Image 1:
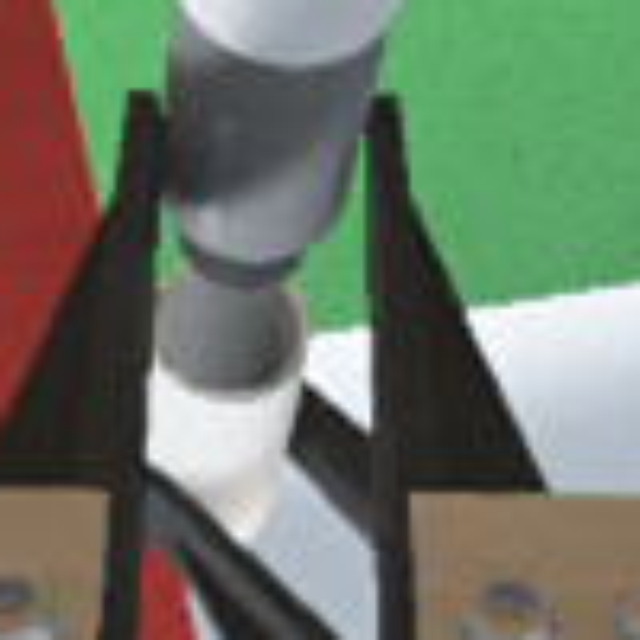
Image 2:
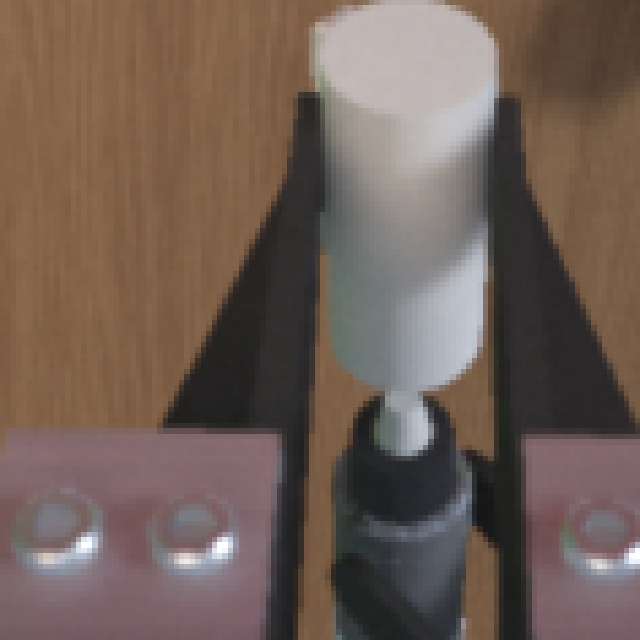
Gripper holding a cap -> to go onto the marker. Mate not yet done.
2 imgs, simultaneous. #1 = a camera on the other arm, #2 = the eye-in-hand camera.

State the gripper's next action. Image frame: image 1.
It's lined up and straight, so guide it straight on.
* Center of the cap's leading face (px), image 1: (229, 326)
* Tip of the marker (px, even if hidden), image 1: (237, 264)
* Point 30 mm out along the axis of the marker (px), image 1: (211, 417)
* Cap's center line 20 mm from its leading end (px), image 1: (213, 422)
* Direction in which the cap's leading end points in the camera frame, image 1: [0.09, -0.52, -0.85]
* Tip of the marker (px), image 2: (403, 399)
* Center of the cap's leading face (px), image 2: (405, 333)
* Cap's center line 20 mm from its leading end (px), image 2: (407, 187)
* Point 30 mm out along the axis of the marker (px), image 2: (407, 190)
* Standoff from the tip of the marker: 10.7 mm
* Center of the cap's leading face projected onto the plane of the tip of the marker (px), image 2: (403, 402)
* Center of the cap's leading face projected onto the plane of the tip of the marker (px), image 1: (240, 267)
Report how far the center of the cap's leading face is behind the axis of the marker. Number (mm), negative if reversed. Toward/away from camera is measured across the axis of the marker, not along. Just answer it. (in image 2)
-0.3
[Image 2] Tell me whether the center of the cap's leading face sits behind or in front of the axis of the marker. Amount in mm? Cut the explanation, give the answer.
0.3 mm in front
